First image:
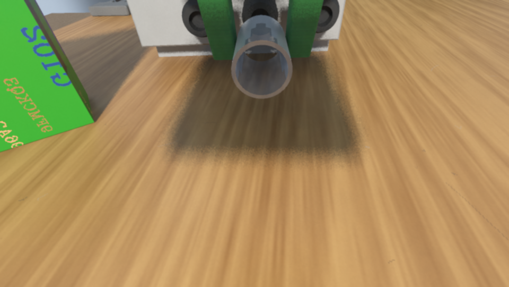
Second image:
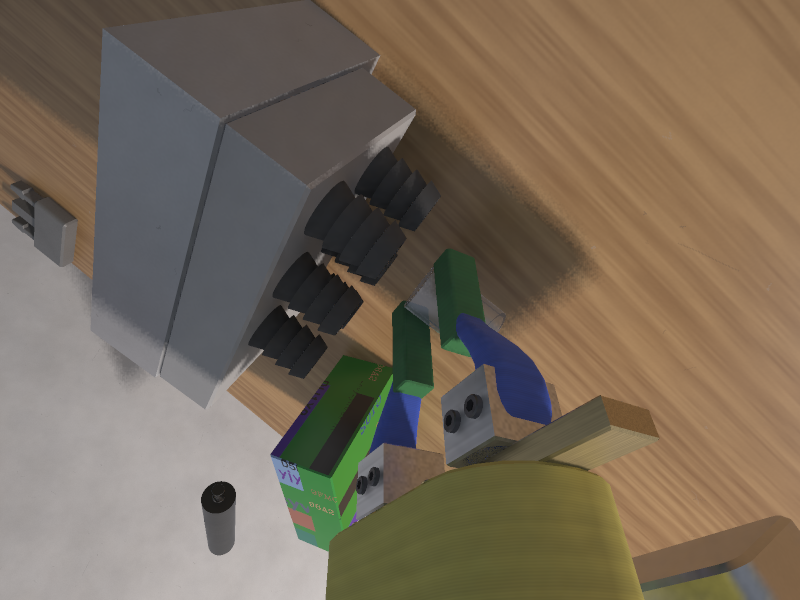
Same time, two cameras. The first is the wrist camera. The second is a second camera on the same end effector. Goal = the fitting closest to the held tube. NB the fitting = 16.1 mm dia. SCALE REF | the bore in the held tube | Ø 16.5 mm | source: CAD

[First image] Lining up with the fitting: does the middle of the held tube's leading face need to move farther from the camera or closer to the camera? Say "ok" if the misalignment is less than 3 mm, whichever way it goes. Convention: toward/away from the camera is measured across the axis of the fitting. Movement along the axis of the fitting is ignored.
Closer

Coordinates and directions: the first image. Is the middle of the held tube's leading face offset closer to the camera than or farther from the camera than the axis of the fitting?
Farther

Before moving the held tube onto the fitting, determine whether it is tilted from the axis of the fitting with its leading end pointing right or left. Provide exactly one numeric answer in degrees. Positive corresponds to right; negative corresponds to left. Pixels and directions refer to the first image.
1

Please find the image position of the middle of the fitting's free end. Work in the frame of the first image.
[260, 19]

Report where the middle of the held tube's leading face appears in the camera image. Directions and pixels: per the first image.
[261, 41]

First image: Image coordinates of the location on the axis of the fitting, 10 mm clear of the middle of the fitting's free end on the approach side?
[260, 25]

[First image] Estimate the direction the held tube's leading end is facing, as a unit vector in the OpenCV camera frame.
[0.01, -0.66, 0.76]

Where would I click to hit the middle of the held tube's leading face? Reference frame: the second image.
[421, 283]

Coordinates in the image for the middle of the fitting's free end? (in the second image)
[386, 270]

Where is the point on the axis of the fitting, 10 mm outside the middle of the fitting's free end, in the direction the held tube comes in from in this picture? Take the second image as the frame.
[410, 289]

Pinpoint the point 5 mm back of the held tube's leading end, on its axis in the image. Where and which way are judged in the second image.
[432, 292]

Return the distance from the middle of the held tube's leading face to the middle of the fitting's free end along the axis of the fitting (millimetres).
11.9

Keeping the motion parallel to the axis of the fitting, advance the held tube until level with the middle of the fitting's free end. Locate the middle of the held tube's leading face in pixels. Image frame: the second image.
[392, 262]

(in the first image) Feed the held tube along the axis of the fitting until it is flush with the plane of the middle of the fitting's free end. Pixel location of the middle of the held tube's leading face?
[260, 32]

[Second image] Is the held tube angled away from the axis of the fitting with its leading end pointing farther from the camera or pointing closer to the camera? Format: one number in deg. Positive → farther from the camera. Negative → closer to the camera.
0
